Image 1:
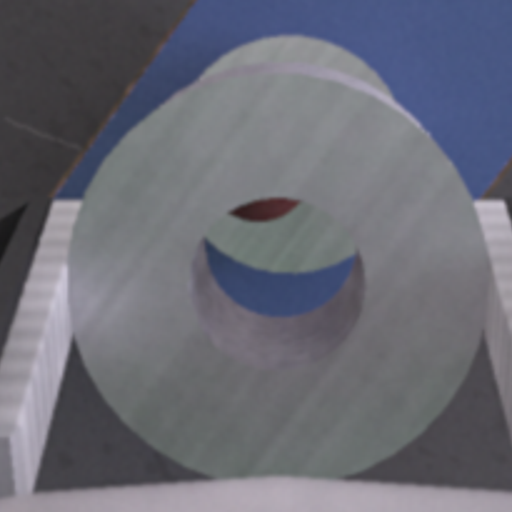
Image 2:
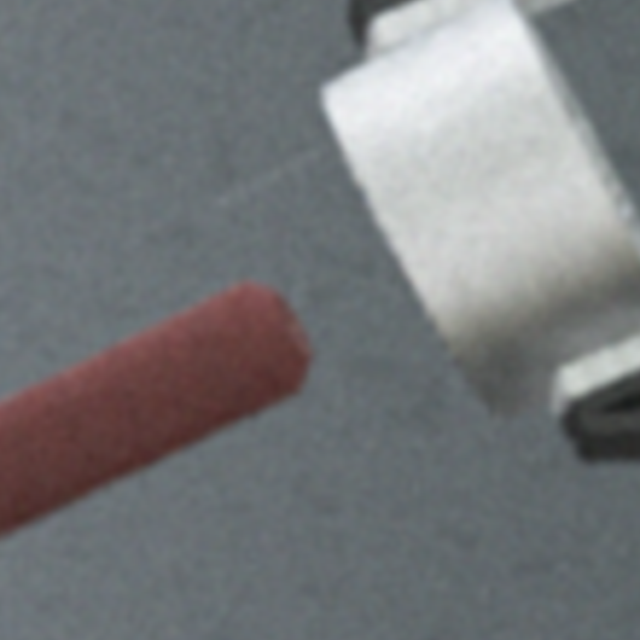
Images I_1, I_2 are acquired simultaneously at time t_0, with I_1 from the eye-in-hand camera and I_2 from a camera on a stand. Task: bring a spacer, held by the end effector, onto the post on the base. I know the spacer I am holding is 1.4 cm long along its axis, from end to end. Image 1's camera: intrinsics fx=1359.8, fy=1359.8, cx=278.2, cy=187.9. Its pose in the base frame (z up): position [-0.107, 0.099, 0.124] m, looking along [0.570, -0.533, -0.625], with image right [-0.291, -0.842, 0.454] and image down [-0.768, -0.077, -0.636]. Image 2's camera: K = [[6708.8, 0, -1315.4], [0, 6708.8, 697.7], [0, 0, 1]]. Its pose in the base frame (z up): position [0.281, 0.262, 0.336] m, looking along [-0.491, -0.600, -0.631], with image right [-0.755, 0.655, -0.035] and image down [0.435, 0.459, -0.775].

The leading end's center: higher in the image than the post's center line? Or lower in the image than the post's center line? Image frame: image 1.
Lower
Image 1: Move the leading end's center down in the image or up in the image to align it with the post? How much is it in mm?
5.2 mm up
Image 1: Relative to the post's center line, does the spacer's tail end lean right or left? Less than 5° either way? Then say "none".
none
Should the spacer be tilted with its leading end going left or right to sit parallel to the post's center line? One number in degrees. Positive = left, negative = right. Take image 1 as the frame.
-3
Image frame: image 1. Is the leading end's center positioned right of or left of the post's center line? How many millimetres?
2.5 mm right
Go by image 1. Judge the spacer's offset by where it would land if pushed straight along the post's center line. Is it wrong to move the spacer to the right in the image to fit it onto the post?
Yes
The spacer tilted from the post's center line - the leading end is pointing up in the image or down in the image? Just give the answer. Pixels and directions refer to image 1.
Up
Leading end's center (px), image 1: x=280, y=243
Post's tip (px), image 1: x=256, y=168
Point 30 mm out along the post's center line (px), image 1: x=213, y=186
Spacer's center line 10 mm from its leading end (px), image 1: x=278, y=271
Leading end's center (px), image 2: x=411, y=257
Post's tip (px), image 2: x=294, y=326
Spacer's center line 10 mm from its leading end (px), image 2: x=543, y=188
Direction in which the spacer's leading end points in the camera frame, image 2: [-0.83, 0.45, 0.32]
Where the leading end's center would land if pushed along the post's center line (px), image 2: x=304, y=309
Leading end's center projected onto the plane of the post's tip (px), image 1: x=287, y=234
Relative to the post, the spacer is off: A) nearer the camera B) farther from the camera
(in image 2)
B
